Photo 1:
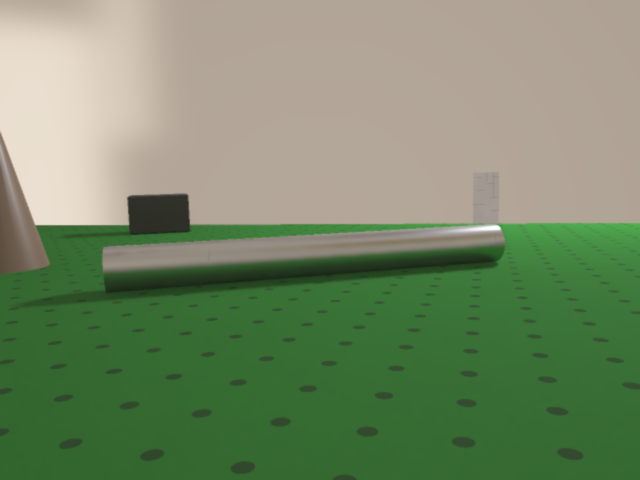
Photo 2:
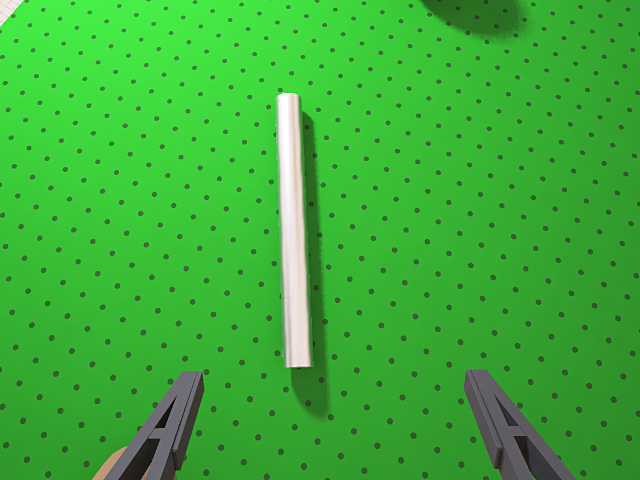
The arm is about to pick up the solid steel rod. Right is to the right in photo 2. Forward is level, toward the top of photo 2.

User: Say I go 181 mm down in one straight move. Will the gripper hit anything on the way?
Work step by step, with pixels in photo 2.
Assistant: Path of the gripper's tip: (334, 379) to (327, 384)
Height above the table: 205 mm to 25 mm
Nothing is in the way.
Answer: No
